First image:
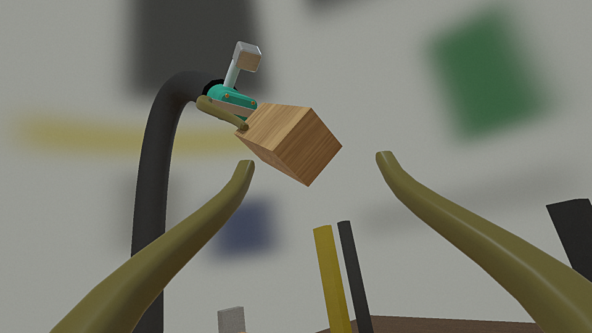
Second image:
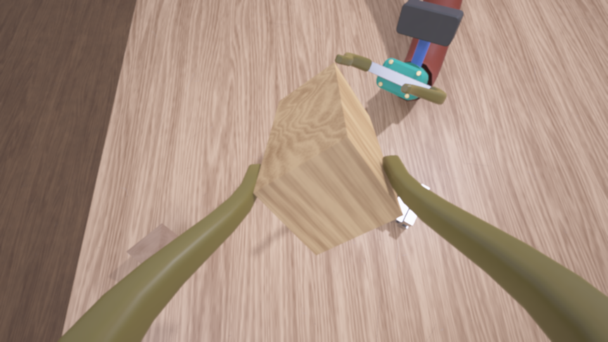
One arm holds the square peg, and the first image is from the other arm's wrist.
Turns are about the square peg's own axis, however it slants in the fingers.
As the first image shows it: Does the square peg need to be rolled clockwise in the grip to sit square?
No
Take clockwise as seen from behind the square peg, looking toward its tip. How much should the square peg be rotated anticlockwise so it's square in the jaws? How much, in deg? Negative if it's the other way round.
-31
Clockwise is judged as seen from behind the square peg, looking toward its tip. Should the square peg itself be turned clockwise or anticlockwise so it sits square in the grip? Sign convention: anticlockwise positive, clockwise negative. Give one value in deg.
-31
